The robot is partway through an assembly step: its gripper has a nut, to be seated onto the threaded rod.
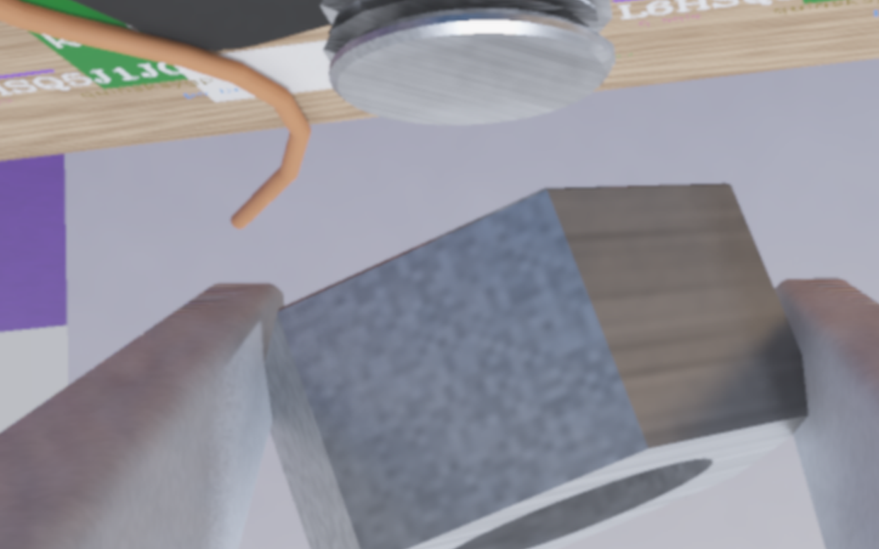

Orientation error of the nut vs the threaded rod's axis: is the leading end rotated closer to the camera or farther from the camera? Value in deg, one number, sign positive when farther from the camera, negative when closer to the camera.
+3

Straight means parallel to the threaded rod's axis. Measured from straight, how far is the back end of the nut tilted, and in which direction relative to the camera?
3°, toward the camera

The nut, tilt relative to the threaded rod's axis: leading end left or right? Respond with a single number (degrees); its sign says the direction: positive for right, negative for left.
-17

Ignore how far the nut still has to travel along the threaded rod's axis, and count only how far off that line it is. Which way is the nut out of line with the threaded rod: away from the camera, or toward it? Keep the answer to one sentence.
It is out of line away from the camera.

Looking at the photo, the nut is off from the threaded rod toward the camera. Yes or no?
No

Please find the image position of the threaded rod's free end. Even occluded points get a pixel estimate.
(471, 82)

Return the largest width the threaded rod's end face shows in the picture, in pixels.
267

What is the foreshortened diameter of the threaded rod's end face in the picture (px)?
91

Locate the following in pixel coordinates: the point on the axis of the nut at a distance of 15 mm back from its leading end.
(548, 455)

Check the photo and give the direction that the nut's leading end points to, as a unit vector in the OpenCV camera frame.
[-0.35, -0.91, 0.21]

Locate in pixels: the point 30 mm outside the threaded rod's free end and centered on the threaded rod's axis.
(494, 447)

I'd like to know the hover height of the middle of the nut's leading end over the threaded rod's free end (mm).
15.7

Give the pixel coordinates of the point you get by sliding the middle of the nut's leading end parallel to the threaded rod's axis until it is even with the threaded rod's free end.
(475, 110)

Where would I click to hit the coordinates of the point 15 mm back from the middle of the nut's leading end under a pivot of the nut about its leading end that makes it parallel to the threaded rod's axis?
(497, 467)
